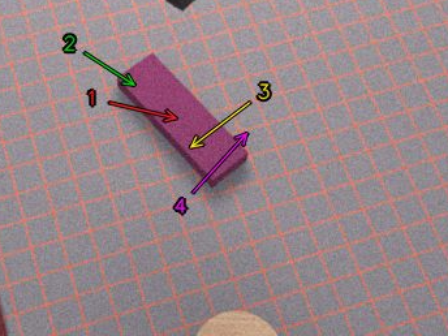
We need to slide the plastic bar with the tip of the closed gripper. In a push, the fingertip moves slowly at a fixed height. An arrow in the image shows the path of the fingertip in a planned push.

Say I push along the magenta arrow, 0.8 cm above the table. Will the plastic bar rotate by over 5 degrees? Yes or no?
Yes
